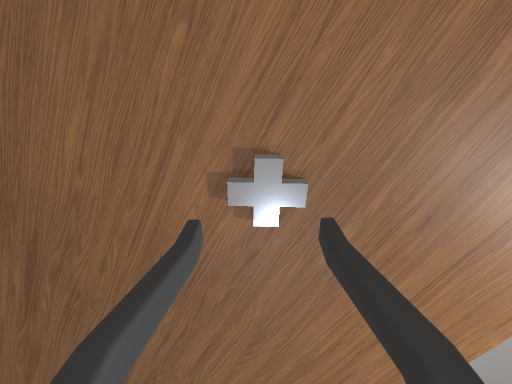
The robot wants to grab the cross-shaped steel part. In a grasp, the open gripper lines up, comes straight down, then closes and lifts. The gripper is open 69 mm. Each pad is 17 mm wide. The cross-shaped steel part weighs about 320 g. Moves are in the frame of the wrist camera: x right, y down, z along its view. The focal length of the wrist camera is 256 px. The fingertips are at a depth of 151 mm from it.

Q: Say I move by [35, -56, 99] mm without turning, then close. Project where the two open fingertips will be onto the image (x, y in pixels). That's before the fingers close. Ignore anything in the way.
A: [258, 158] and [329, 157]

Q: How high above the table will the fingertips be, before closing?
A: 6 mm

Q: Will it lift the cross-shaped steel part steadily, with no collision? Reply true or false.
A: false

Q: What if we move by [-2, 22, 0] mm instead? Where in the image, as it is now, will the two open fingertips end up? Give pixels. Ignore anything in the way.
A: [198, 267] and [315, 266]

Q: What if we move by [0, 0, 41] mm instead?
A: [213, 223] and [305, 221]
